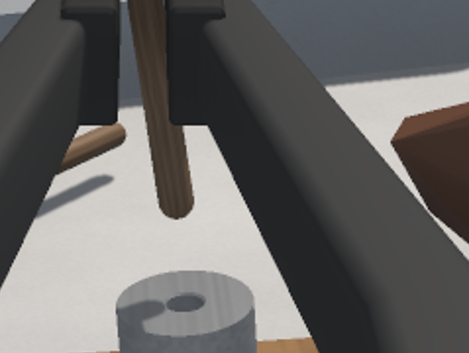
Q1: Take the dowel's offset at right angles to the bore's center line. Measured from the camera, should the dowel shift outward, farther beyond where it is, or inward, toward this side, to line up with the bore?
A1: Inward

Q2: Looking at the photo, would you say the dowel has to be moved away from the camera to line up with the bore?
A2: No

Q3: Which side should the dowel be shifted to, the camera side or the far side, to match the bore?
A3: The camera side, 3.1 mm.

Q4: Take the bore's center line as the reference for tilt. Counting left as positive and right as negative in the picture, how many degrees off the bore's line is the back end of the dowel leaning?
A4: 4°

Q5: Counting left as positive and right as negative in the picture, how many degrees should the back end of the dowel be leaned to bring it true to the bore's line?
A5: -4°

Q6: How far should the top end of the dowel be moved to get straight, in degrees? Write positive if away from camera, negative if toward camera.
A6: -7°
